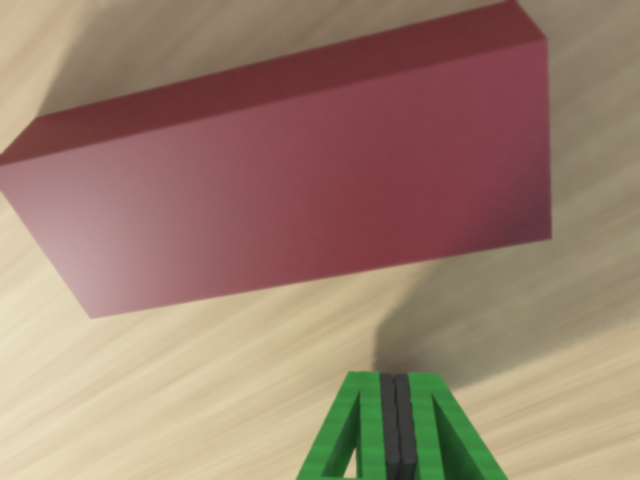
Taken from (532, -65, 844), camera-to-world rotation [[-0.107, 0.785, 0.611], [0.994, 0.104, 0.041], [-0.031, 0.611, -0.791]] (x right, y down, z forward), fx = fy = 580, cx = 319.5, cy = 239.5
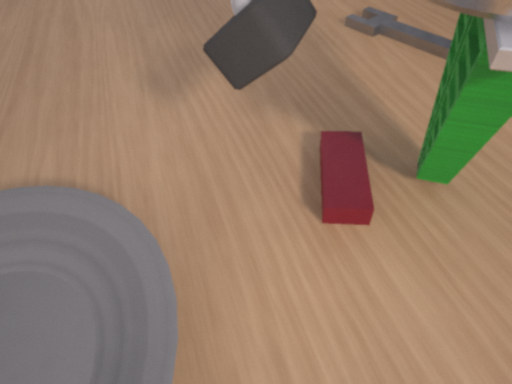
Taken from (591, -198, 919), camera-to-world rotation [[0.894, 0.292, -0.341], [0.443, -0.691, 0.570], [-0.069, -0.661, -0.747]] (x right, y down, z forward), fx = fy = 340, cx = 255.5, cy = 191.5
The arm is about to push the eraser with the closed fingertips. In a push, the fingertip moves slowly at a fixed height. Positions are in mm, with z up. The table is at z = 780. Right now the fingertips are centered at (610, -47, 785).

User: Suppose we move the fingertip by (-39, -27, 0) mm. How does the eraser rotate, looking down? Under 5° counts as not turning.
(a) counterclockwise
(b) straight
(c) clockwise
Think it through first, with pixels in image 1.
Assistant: The push goes from (389, 402) to (226, 185).
In image 1, it goes mostly up.
The center of mass is at (281, 175). Projected to the push's height, it's at (282, 168).
The push's line passes left of the center of mass.
Pushing up, left of the center of mass, turns it clockwise.
Answer: c
